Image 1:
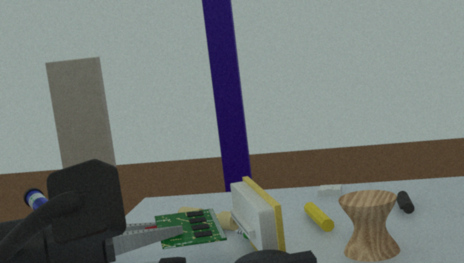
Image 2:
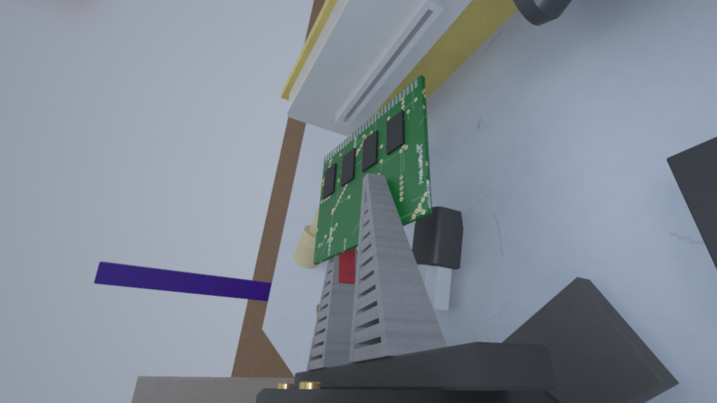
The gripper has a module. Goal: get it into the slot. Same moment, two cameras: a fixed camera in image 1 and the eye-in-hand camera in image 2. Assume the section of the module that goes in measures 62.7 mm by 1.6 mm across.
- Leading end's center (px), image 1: [219, 223]
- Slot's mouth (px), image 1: [239, 223]
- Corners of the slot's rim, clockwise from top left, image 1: [231, 212], [248, 233], [248, 235], [231, 214]
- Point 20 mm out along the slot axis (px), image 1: [215, 227]
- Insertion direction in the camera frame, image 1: [0.97, -0.15, 0.19]
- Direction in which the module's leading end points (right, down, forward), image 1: [0.98, -0.11, 0.19]
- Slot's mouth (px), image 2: [379, 75]
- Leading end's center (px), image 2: [366, 122]
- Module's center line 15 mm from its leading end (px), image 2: [365, 153]
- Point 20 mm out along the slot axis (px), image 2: [381, 115]
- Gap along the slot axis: 1.5 cm
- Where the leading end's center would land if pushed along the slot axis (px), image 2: [366, 95]
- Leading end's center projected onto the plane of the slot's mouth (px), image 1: [236, 220]
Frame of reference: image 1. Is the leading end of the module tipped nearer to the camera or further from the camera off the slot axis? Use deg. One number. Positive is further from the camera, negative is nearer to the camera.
0.0
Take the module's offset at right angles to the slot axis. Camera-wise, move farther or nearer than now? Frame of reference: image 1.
Nearer
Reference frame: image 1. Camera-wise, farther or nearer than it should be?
Farther
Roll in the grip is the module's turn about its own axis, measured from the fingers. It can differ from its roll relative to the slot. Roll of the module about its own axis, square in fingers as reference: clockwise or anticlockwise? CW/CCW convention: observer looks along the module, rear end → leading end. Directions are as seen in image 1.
Clockwise
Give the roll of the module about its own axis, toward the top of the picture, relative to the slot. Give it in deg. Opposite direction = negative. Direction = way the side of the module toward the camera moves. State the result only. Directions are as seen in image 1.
-7.3
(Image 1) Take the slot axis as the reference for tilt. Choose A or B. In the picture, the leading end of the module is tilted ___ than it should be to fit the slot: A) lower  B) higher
A
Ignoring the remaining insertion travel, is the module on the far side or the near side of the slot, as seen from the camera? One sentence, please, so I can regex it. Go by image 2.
It is on the far side.
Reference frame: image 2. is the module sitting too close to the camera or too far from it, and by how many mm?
too far from the camera, 10 mm
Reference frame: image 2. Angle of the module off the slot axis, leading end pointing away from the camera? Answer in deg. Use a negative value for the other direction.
0.6
